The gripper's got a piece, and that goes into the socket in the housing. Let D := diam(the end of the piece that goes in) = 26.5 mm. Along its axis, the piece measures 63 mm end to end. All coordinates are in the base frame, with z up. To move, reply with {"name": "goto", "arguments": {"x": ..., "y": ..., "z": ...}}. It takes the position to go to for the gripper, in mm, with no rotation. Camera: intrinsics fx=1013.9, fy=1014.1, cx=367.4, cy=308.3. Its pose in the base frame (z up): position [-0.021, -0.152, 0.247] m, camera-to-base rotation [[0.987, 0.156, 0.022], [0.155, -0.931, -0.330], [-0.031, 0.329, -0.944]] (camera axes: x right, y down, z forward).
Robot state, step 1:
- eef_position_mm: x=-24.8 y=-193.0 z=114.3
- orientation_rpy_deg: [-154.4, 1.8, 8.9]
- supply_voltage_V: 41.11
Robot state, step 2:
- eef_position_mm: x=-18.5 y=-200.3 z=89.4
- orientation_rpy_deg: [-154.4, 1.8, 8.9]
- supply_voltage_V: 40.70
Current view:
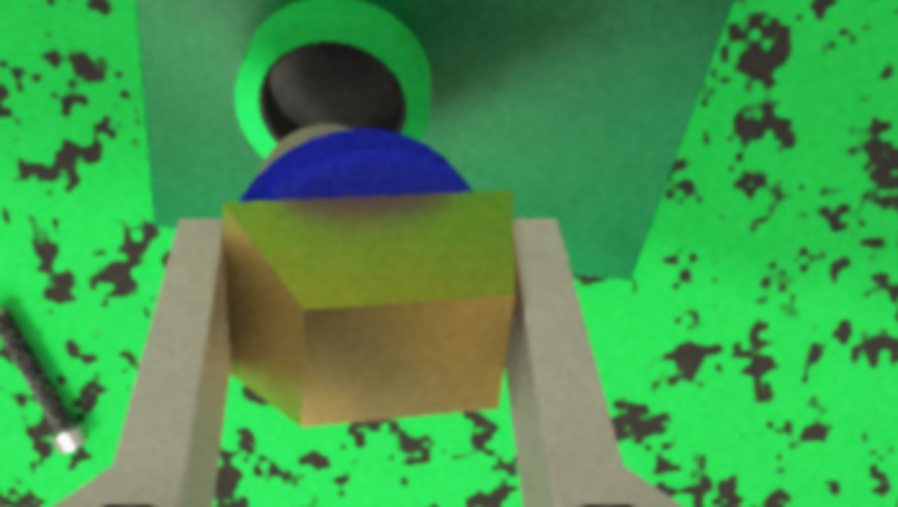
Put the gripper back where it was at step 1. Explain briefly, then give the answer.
Now at x=-18.5 y=-200.3 z=89.4
Move by x=-6.3 y=7.3 z=24.9
x: -18.5 - 6.3 = -24.8
y: -200.3 + 7.3 = -193.0
z: 89.4 + 24.9 = 114.3
Answer: {"name": "goto", "arguments": {"x": -24.8, "y": -193.0, "z": 114.3}}
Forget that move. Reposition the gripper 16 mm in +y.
{"name": "goto", "arguments": {"x": -18.5, "y": -184.3, "z": 89.4}}
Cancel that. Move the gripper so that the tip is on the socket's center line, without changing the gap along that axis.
{"name": "goto", "arguments": {"x": -18.9, "y": -194.6, "z": 92.1}}
